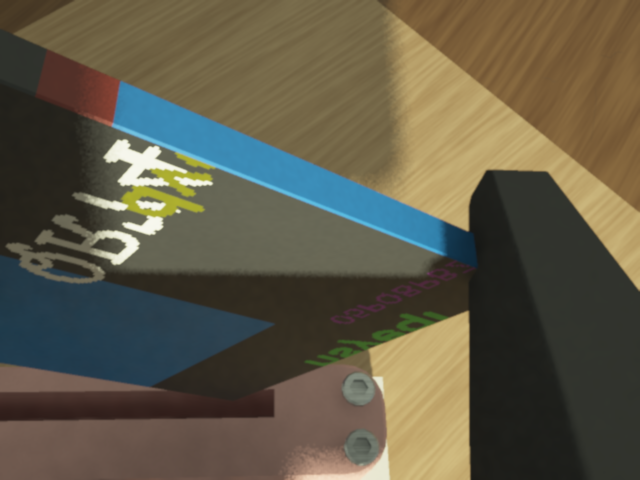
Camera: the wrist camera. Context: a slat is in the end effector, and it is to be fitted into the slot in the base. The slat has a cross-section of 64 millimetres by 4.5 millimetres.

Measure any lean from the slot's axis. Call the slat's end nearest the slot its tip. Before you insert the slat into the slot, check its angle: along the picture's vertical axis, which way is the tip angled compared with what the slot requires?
Down
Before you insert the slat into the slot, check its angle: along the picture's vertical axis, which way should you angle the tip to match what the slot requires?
Up
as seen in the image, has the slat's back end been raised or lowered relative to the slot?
it's been raised.
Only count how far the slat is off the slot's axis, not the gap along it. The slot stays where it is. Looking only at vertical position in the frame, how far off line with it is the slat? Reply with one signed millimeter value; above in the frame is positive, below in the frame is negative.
+2 mm
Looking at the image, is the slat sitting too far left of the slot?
Yes
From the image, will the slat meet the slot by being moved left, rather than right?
No
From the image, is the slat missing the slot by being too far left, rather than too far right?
Yes
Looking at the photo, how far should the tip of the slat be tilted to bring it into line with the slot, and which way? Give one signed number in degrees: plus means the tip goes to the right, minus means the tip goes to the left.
34°
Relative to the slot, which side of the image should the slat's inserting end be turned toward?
Right
